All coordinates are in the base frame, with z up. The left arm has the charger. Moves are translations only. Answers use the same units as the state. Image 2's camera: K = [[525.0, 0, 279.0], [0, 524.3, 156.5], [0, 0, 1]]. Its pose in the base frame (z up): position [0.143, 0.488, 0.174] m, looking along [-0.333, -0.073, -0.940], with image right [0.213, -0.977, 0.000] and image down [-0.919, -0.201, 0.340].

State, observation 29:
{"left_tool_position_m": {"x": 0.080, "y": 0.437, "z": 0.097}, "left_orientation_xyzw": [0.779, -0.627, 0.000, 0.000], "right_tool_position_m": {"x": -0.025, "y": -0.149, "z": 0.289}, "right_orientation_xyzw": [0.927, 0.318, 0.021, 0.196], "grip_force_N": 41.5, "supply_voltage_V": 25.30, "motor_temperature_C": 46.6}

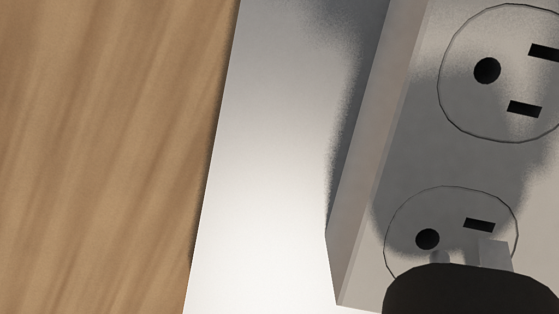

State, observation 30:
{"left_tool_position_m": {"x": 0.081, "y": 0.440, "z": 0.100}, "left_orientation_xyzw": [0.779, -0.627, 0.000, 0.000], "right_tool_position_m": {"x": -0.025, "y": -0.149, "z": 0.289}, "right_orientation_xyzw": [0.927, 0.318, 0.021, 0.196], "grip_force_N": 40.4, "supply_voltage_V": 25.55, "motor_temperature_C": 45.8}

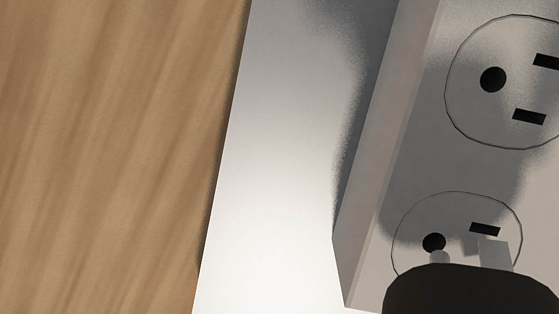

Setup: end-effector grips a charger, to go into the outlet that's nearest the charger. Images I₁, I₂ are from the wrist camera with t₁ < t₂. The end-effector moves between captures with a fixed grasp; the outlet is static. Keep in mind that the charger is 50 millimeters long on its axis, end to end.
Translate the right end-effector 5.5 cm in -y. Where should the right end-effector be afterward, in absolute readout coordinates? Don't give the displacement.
{"x": -0.025, "y": -0.204, "z": 0.289}
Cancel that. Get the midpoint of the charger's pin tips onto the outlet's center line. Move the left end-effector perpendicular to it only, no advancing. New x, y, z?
{"x": 0.081, "y": 0.440, "z": 0.100}
